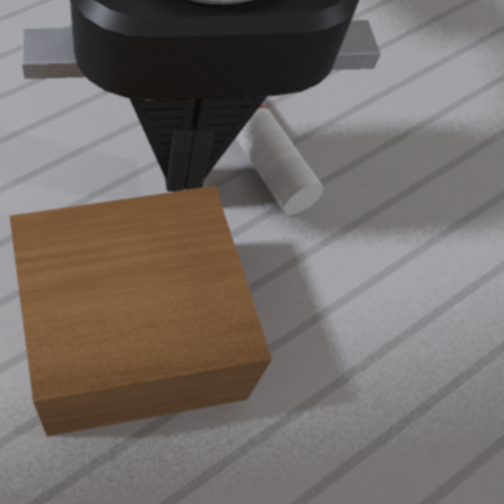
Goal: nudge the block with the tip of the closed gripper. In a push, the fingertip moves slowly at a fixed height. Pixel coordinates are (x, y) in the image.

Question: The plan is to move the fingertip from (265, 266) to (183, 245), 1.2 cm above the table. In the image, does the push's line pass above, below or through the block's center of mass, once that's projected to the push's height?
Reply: Above it

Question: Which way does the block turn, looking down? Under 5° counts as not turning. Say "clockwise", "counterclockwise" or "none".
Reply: counterclockwise
